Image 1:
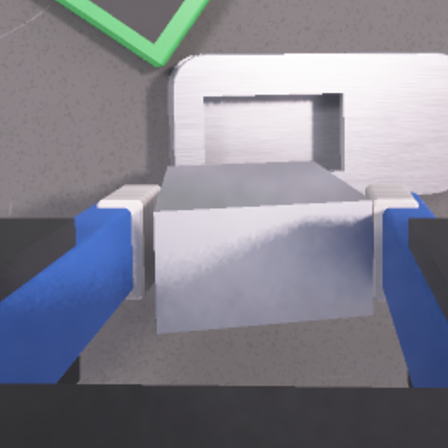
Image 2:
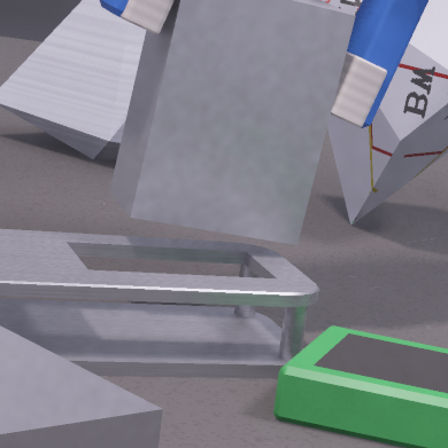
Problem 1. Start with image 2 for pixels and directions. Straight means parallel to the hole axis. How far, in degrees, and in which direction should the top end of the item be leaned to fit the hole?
6° to the left
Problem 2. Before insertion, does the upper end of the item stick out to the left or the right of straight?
right
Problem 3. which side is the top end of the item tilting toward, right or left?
right
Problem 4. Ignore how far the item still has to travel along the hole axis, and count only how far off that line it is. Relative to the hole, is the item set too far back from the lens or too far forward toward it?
Too far back from the lens, 20.2 mm.
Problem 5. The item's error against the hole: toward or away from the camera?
Away
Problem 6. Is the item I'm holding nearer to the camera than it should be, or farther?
It's farther than it should be.
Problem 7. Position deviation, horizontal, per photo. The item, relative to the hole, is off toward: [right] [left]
Right
